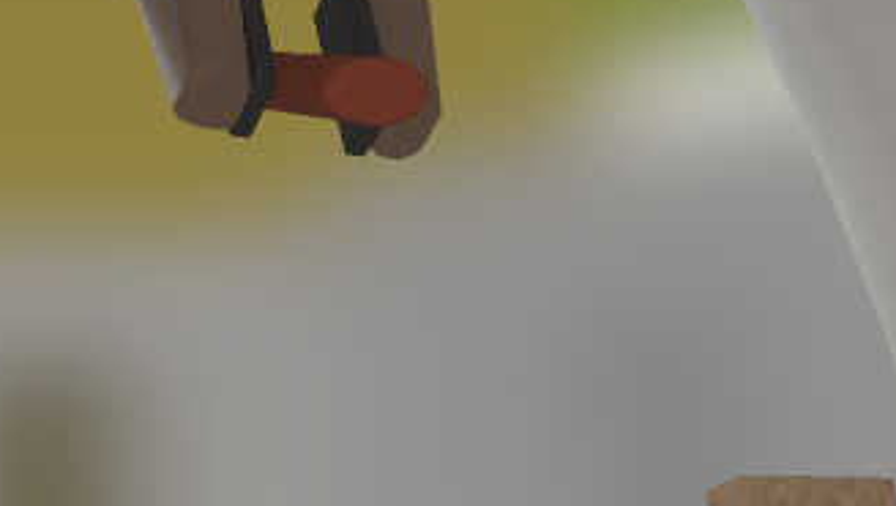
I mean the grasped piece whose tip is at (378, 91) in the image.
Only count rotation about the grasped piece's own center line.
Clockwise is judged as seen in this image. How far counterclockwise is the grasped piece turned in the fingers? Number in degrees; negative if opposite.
9

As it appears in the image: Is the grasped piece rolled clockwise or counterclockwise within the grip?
Counterclockwise

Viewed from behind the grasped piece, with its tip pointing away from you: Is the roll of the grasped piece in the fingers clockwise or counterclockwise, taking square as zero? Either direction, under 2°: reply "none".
Clockwise
